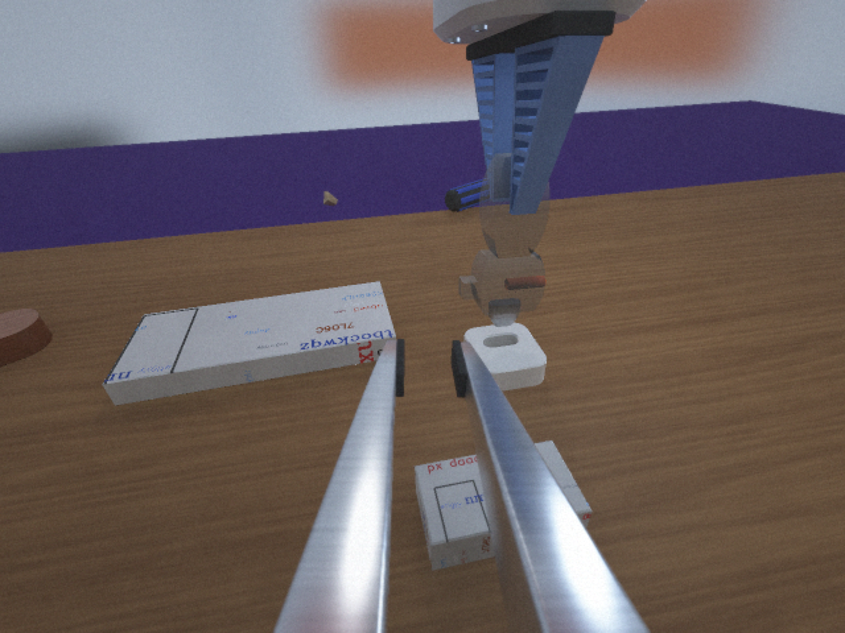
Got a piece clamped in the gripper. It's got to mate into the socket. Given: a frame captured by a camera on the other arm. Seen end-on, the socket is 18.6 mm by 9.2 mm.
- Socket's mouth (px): (500, 339)
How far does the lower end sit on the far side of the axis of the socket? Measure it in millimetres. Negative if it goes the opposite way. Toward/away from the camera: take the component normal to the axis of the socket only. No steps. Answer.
0.3
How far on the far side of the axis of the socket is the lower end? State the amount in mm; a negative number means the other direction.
0.3
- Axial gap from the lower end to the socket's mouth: 9.6 mm
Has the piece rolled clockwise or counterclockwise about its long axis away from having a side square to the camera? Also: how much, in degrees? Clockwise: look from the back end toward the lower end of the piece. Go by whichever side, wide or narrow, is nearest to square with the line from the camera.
Counterclockwise, 22 degrees
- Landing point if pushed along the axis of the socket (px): (501, 339)
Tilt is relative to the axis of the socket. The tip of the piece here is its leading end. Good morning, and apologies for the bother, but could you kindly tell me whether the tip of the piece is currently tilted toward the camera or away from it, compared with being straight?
Toward
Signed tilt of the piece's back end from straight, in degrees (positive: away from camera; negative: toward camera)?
+6°
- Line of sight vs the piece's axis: 62 degrees
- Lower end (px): (503, 324)
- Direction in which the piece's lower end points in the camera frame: [0.01, 0.89, 0.46]
